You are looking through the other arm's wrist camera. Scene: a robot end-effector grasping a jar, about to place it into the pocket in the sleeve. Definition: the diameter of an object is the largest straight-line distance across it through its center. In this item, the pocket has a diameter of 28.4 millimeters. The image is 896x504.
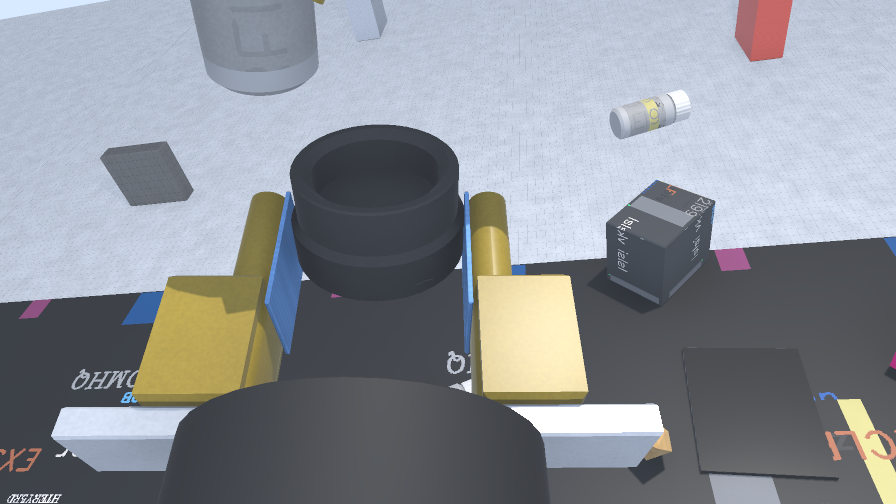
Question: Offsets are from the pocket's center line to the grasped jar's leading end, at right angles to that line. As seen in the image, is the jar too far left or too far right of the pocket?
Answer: Too far left

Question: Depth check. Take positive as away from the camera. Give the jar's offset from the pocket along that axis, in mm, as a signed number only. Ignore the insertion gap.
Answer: +26

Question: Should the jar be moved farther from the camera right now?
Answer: No

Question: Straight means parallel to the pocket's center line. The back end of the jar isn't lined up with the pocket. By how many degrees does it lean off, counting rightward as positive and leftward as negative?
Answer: +2°

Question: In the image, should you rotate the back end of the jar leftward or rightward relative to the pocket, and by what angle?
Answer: Leftward, 2°

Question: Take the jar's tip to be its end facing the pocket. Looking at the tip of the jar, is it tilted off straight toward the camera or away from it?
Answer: Away

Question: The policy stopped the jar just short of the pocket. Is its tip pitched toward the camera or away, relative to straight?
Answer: Its tip is pitched away from the camera.

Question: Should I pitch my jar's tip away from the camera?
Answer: No.
